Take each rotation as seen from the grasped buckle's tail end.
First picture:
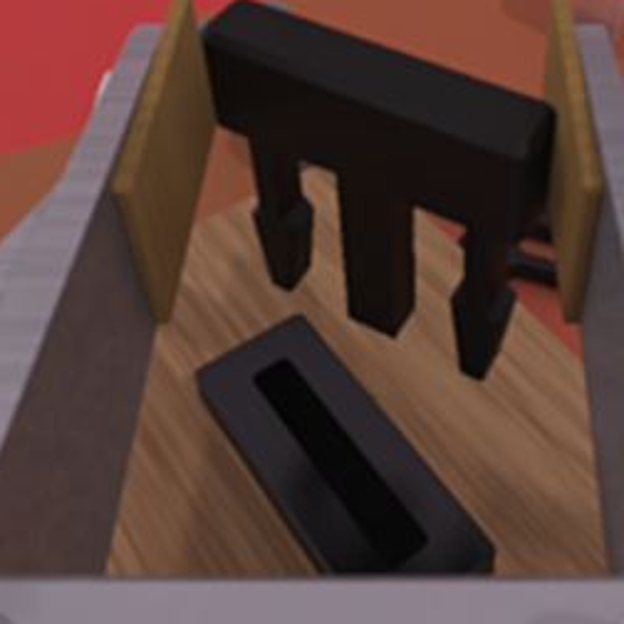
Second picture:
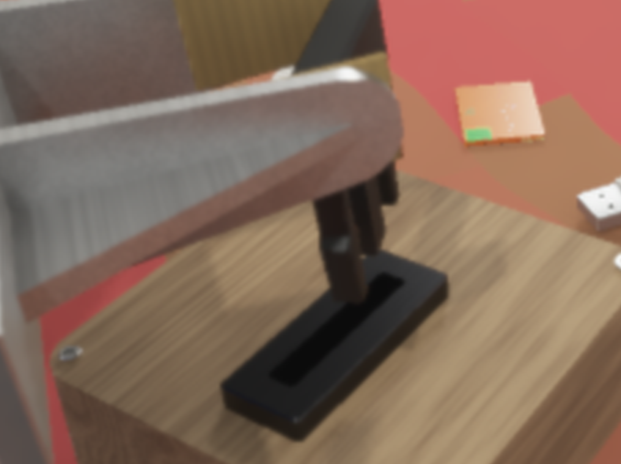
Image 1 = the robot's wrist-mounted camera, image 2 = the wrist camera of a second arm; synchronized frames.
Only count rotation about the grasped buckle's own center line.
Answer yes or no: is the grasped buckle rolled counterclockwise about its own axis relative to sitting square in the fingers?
no
